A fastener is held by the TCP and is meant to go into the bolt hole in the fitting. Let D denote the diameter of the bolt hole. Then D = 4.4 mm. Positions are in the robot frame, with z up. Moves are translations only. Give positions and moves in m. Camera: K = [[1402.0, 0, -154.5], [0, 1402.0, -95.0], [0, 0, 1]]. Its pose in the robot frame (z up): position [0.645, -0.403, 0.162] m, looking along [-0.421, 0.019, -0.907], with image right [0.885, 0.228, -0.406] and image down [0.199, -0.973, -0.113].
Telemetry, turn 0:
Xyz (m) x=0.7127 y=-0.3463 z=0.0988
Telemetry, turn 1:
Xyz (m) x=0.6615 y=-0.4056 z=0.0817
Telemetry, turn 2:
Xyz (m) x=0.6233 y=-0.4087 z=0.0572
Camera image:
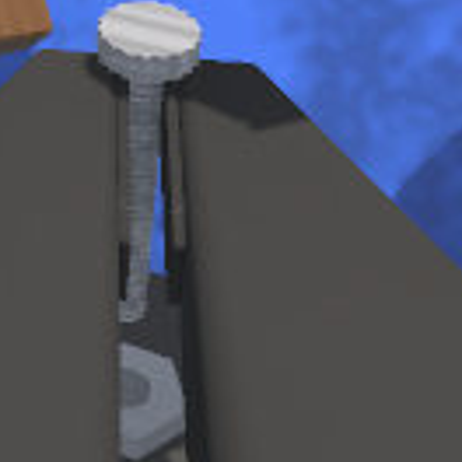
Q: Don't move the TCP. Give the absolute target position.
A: x=0.6233 y=-0.4087 z=0.0572
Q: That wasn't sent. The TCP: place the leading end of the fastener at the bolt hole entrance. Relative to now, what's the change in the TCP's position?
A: x=0.0005 y=-0.0070 z=-0.0043
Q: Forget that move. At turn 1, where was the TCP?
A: x=0.6615 y=-0.4056 z=0.0817
